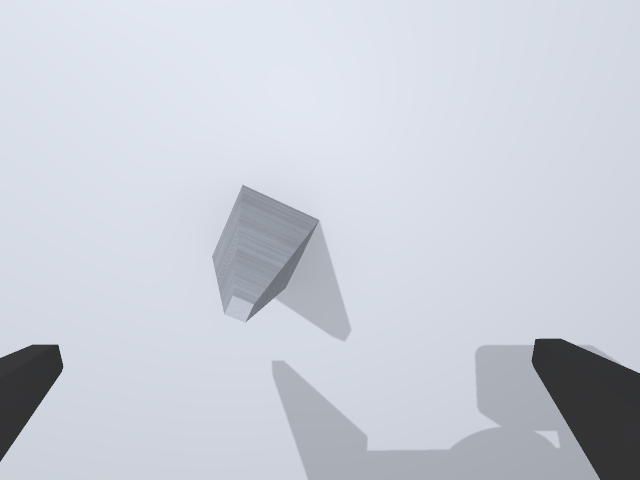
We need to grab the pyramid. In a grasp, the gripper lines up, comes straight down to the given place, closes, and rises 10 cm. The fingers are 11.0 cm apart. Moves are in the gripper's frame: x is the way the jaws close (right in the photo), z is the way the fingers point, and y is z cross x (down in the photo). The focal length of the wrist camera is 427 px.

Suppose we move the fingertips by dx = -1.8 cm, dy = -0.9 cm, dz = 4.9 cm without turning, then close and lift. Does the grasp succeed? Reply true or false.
false

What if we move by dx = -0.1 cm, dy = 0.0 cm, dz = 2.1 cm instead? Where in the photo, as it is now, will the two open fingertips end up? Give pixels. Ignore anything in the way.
[101, 312] and [494, 307]
